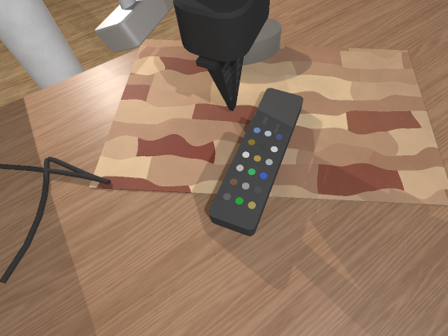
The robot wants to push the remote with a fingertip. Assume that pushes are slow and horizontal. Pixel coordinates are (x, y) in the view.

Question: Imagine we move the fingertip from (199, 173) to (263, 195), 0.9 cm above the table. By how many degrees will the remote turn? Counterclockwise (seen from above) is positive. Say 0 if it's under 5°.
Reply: 25
